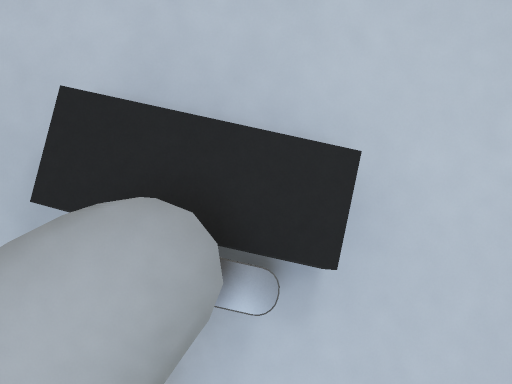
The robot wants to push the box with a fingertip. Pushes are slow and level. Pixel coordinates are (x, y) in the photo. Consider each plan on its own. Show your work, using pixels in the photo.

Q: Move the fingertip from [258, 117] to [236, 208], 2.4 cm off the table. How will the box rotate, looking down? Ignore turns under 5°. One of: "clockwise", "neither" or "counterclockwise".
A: Center of mass: [202, 185]
Looking along the push, its line passes 2.5 cm left of the center of mass.
Pushing on the left turns it clockwise.
Answer: clockwise

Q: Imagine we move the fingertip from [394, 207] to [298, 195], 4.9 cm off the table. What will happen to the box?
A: Center of mass: [202, 185]
The line of the push goes through the center of mass.
That leaves almost no lever to turn it.
Answer: It slides along with almost no turn.
